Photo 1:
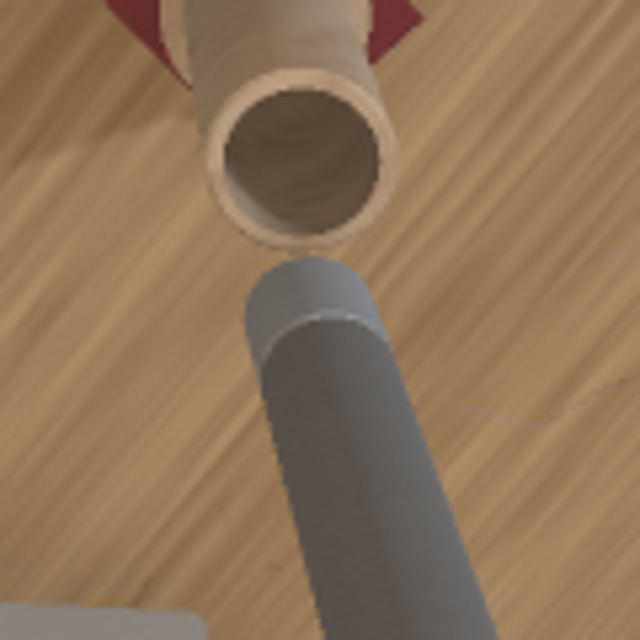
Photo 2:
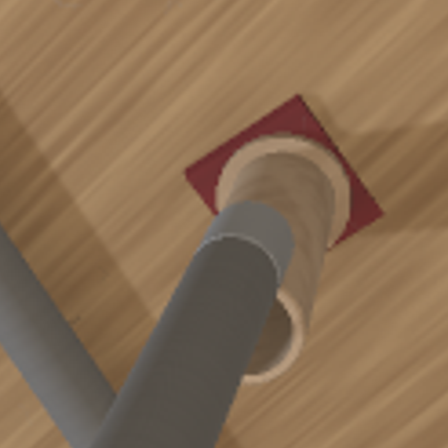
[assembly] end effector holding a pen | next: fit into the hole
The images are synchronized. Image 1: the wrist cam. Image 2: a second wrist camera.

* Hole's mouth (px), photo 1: (302, 163)
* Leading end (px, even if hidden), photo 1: (307, 312)
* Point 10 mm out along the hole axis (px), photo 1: (312, 205)
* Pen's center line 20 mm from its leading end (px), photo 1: (341, 420)
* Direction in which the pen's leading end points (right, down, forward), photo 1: [-0.27, -0.42, 0.86]
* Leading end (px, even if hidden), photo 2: (252, 239)
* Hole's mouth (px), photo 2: (243, 330)
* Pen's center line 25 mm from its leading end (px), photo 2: (212, 321)
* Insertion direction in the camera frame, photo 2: [0.23, -0.37, 0.90]
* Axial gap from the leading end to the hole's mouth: 0 mm
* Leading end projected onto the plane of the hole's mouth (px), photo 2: (252, 238)
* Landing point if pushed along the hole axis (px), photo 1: (307, 310)
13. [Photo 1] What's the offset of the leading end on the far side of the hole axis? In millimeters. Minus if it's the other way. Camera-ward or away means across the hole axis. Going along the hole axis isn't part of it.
+12
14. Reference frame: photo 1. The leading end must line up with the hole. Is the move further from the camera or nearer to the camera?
Nearer
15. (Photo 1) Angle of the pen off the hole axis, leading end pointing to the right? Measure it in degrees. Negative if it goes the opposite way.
-2
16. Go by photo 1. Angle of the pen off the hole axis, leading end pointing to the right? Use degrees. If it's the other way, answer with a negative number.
-2
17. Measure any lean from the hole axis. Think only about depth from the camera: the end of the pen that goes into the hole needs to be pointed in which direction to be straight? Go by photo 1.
Away from the camera
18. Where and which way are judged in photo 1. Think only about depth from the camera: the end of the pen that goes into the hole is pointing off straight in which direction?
Toward the camera
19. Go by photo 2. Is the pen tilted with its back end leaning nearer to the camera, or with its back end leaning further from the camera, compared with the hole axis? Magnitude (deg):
1° nearer
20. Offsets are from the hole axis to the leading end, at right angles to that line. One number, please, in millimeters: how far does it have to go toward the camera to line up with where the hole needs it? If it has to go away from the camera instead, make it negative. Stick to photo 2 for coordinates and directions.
-12 mm
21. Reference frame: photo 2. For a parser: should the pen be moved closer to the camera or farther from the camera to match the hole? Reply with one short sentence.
It should be moved farther from the camera.
